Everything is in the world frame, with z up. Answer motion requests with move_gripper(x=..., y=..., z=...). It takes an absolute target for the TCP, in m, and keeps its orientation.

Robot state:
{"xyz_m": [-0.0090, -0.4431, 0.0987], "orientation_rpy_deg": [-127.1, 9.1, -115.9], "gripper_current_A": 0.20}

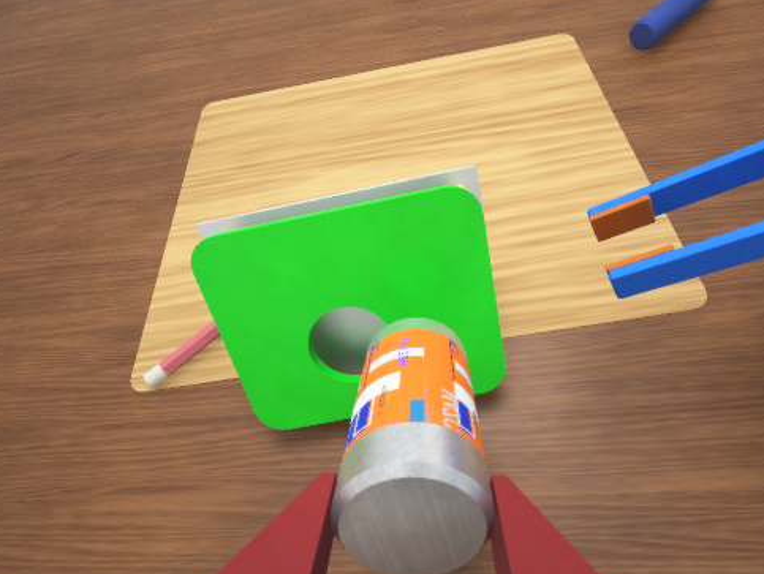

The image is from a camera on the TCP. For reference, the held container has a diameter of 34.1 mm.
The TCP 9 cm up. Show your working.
Now at [-0.0090, -0.4431, 0.0987]
Move by [0.0000, 0.0000, 0.0900]
x: -0.0090 + 0.0000 = -0.0090
y: -0.4431 + 0.0000 = -0.4431
z: 0.0987 + 0.0900 = 0.1887
Answer: move_gripper(x=-0.0090, y=-0.4431, z=0.1887)
